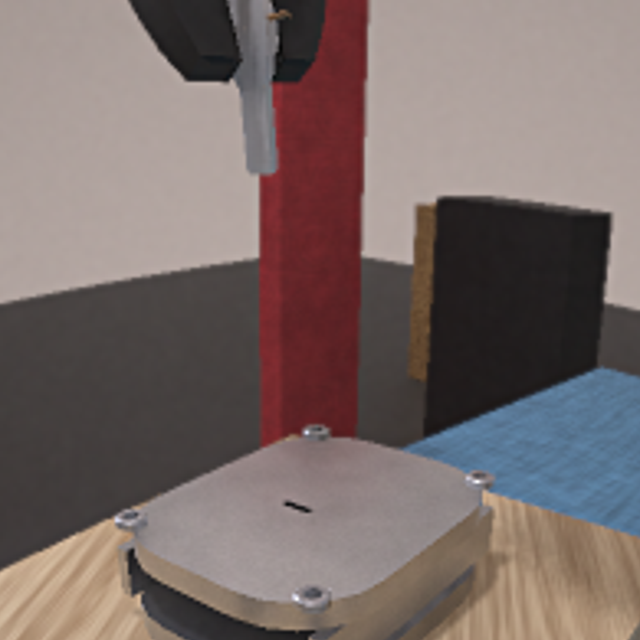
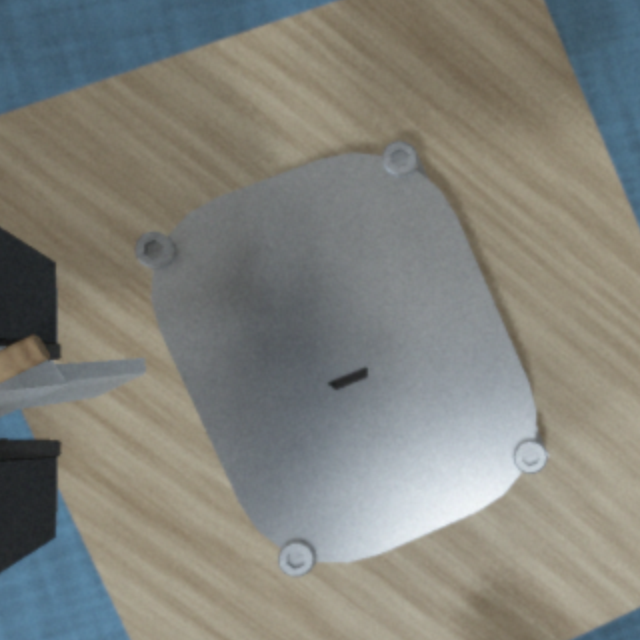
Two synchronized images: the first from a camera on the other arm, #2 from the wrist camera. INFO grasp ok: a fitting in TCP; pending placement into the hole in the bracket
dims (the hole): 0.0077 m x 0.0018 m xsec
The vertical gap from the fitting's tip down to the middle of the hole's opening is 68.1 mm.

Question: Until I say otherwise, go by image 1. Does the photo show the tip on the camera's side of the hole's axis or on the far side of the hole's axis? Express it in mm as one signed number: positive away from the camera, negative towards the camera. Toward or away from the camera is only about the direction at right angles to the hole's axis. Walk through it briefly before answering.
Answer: Tip at [261, 174], hole at [297, 506]
Gap along the axis ≈ 68.1 mm
Pushed straight in, it lands at [264, 486]
Its miss has a component of 21.4 px away from the camera
Scale that way ≈ 1.99 px/mm
Offset = 21.4 / 1.99 = 10.8 mm
Answer: 10.8

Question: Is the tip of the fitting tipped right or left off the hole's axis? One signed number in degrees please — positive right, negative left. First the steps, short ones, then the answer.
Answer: Tip at [261, 174]
30 mm back along its center line: [249, 28]
If it were straight, that would be at [263, 27]
The difference has a component of 13.9 px left
At about 5.18 px/mm, that's 13.9 / 5.18 = 2.7 mm
Its tail end leans asin(2.7 / 30) = 5° that way, so its tip points right
Answer: 5

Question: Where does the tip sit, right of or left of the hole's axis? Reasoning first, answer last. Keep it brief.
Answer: Tip at [261, 174], hole at [297, 506]
Gap along the axis ≈ 68.1 mm
Pushed straight in, it lands at [264, 486]
Its miss has a component of 32.4 px left
Scale that way ≈ 4.6 px/mm
Offset = 32.4 / 4.6 = 7.0 mm
Answer: Left
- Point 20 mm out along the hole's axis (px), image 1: [296, 418]
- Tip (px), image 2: [122, 378]
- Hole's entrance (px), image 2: [349, 379]
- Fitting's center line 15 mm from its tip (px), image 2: [48, 387]
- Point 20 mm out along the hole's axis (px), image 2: [328, 376]
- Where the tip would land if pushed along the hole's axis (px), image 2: [278, 387]
